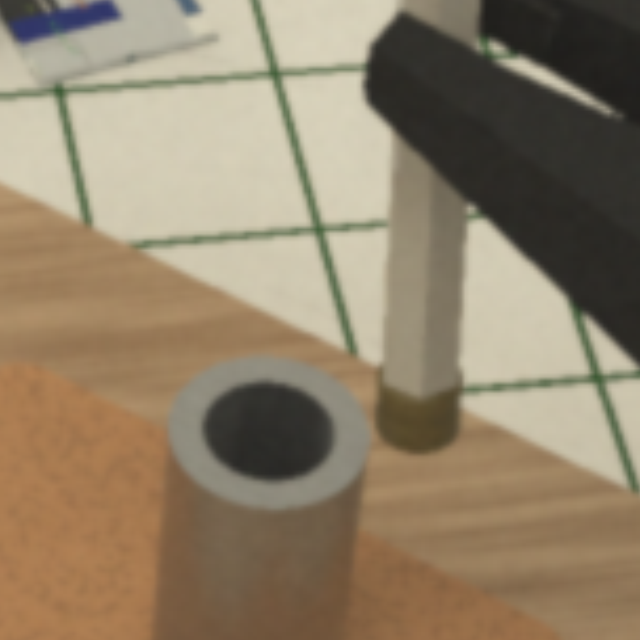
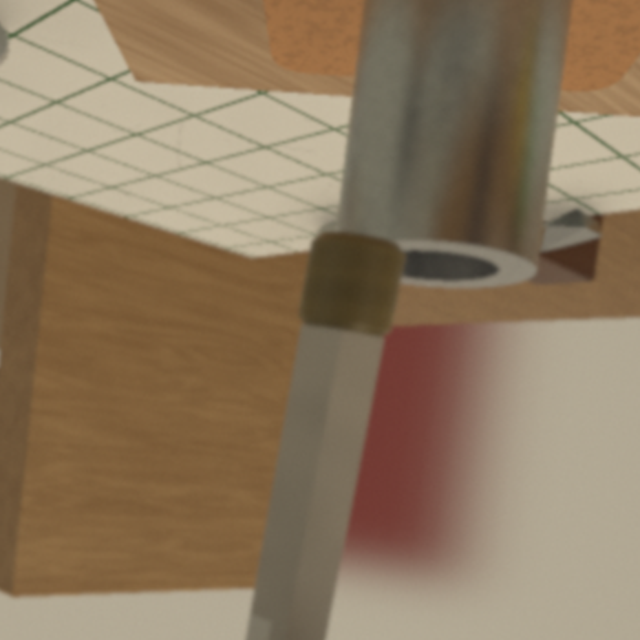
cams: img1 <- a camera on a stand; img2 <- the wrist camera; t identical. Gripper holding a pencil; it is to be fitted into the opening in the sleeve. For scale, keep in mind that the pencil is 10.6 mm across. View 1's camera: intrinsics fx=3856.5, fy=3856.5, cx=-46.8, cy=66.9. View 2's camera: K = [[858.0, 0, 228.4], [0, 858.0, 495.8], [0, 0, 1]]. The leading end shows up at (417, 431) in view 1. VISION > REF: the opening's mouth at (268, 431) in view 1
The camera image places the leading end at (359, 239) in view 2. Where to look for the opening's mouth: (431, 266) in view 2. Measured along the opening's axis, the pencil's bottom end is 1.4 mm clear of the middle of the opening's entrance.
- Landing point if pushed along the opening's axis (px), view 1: (416, 438)
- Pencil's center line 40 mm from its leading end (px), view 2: (296, 583)
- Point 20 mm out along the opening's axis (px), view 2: (411, 422)
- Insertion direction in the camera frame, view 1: [-0.02, 0.73, 0.68]
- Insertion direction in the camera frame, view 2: [0.12, -0.99, -0.06]
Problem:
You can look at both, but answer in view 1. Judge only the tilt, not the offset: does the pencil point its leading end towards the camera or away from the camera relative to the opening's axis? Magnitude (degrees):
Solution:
Towards, 6 degrees
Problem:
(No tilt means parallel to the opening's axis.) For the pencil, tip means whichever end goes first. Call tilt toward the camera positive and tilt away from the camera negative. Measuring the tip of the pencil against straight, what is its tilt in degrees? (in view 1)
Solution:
+6°
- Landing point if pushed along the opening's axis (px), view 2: (361, 227)
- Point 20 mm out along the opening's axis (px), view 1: (280, 322)
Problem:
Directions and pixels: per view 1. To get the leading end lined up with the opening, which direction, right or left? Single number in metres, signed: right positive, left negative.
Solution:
-0.0184
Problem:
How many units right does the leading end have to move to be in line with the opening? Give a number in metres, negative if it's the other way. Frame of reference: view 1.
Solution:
-0.0184
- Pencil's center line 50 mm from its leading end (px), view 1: (432, 115)
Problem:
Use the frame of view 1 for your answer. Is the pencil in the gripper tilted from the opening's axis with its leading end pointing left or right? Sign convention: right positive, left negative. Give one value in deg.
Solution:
4
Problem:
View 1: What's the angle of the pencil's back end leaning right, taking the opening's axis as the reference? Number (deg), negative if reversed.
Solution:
-4
